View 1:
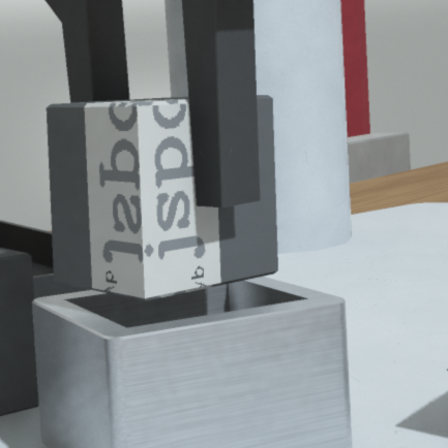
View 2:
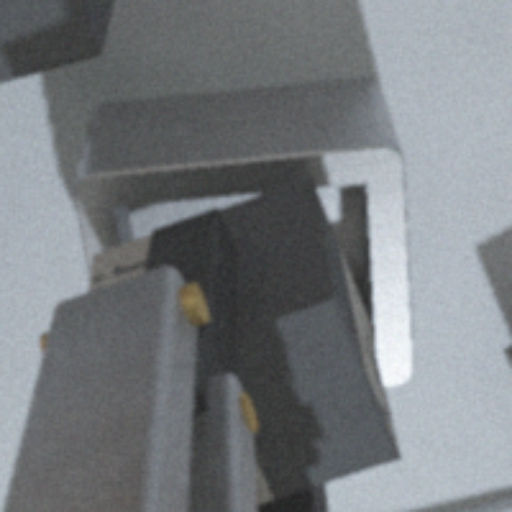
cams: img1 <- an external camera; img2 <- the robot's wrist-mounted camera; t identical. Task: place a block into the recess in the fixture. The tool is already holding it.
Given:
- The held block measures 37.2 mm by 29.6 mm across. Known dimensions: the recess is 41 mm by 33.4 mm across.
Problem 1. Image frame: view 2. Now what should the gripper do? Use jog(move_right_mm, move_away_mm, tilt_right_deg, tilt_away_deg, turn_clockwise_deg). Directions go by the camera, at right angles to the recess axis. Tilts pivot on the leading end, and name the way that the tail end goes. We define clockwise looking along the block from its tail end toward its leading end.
jog(2.6, 1.9, -1, 0, 15)
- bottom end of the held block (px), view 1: [166, 278]
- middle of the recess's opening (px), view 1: [182, 299]
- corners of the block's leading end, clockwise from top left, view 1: [58, 283], [183, 260], [273, 274], [145, 300]
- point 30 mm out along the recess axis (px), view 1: [174, 158]
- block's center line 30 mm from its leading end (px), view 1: [160, 137]
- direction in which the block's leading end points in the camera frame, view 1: [0.04, 1.00, 0.06]
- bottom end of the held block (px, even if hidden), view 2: [234, 289]
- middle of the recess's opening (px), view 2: [250, 285]
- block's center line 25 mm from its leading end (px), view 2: [239, 372]
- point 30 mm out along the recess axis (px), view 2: [255, 384]
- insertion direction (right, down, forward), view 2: [-0.02, -0.49, 0.87]
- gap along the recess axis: 4.4 mm
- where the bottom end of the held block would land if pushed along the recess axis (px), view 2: [234, 276]
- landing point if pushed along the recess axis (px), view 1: [167, 299]
